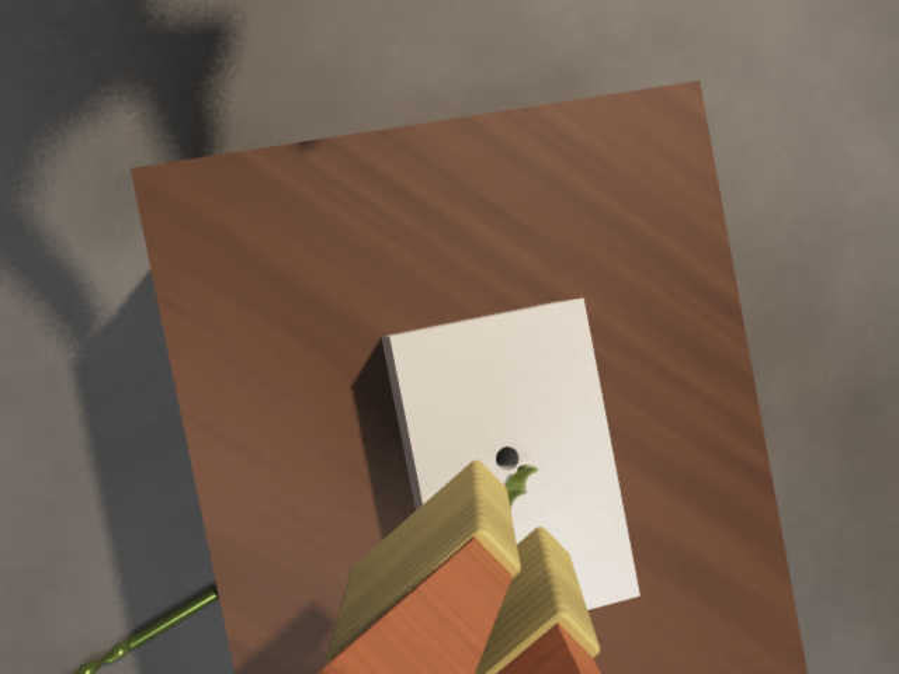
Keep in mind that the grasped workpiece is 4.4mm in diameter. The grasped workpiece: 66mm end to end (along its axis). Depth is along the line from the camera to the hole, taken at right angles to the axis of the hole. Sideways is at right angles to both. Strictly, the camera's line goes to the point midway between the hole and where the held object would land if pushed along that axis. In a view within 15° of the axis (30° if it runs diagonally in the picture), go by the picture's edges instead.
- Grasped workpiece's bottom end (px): (527, 469)
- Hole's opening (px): (507, 458)
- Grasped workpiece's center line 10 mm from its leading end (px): (515, 489)
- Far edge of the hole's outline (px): (517, 464)
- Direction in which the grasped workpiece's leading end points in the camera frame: [0.33, -0.24, 0.91]
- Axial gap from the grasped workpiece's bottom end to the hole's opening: 4 mm
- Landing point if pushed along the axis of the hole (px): (522, 465)
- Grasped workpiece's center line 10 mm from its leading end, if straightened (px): (541, 477)
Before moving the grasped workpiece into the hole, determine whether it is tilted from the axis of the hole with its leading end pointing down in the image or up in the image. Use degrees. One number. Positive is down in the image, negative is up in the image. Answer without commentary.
-27
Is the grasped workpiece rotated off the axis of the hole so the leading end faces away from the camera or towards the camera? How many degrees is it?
Away, 19 degrees
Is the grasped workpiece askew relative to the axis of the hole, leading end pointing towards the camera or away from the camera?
Away
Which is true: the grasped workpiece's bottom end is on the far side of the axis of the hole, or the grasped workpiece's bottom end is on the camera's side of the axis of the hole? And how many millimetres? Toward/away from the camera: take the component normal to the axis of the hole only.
Far side, 4 mm
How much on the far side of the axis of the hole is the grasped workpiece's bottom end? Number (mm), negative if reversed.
+4
